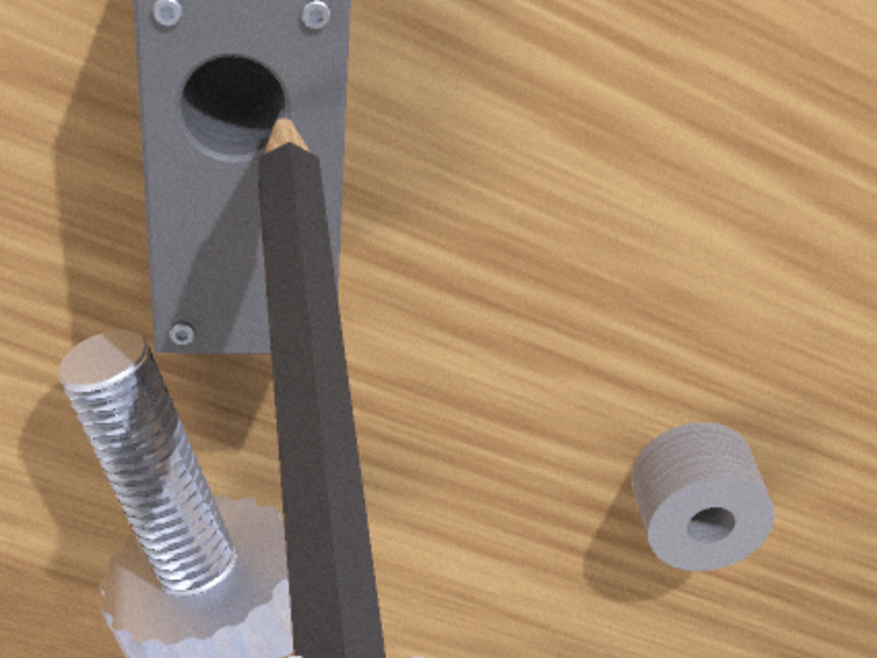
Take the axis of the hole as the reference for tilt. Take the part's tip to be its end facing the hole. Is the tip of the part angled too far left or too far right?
Too far left

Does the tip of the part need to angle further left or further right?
Further right

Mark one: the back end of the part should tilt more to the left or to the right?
left

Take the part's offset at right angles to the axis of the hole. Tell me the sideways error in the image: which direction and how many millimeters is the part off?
Right, 8 mm

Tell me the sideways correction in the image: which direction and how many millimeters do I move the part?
Left, 8 mm

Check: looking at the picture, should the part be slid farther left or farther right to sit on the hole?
Farther left

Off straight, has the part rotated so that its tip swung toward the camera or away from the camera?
Toward the camera

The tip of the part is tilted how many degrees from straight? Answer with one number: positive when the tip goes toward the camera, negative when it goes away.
+4.9°
